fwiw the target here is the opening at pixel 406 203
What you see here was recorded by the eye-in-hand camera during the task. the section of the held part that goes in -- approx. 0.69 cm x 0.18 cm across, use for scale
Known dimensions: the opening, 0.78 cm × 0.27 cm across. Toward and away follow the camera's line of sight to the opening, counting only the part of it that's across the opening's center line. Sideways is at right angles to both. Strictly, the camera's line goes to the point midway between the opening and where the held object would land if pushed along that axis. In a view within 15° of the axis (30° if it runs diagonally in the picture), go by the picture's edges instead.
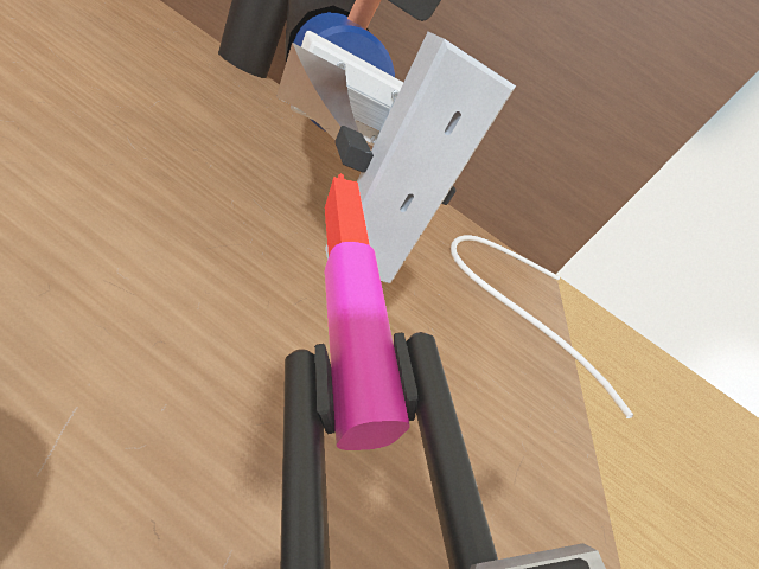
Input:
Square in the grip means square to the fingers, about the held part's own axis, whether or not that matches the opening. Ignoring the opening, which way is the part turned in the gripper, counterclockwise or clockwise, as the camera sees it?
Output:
It's turned clockwise in the gripper.

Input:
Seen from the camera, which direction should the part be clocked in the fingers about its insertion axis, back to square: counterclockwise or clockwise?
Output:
counterclockwise

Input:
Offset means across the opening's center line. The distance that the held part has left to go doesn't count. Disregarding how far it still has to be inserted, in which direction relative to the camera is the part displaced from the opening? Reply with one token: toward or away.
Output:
toward

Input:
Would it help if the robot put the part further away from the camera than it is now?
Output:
Yes

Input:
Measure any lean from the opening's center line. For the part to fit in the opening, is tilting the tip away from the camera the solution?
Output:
Yes

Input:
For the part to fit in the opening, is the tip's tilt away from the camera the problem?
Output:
No

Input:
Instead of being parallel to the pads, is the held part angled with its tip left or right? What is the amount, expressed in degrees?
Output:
0 degrees

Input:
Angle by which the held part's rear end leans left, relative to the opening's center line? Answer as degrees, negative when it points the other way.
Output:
7

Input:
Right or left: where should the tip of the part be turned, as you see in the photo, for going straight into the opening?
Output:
left

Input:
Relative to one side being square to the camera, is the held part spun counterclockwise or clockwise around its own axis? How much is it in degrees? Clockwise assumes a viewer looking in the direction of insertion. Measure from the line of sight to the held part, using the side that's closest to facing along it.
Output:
22 degrees clockwise

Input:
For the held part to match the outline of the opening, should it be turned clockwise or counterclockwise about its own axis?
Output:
Clockwise

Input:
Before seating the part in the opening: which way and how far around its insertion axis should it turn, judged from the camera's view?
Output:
clockwise 9°

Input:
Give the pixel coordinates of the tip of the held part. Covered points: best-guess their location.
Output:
[339, 182]

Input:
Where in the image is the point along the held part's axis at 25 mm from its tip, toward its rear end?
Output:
[345, 231]

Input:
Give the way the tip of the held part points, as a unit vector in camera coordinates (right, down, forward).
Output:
[-0.15, -0.76, 0.64]

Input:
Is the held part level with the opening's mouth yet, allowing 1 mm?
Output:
Yes

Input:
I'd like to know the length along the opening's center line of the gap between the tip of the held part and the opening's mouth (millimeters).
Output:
1

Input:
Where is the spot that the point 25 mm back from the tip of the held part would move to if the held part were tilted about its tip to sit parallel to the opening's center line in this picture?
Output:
[351, 221]

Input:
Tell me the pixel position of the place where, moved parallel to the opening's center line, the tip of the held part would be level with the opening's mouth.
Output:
[338, 181]
